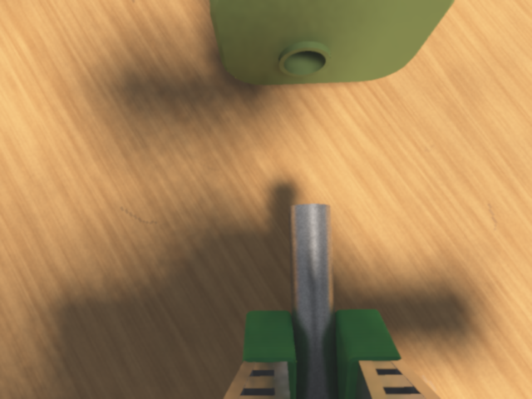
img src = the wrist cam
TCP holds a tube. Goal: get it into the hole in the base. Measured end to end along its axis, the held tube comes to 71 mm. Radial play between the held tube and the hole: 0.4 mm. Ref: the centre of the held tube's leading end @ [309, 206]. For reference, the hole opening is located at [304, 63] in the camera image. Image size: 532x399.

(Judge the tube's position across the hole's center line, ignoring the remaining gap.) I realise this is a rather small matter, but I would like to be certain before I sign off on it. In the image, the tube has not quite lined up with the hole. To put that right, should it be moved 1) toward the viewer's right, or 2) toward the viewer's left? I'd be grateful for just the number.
1

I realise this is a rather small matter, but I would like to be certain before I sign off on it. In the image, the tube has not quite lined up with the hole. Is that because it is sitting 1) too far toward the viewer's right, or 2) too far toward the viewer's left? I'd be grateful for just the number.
2

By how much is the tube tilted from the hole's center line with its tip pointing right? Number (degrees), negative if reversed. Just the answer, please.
1

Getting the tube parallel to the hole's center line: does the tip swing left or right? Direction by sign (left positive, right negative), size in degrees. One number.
1
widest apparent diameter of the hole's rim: 42 px
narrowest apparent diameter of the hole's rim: 23 px
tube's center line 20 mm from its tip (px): [312, 291]
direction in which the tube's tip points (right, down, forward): [-0.02, -0.99, 0.13]
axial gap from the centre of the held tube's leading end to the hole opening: 37.9 mm
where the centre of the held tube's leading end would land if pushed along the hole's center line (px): [302, 62]
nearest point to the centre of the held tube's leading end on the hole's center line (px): [312, 206]
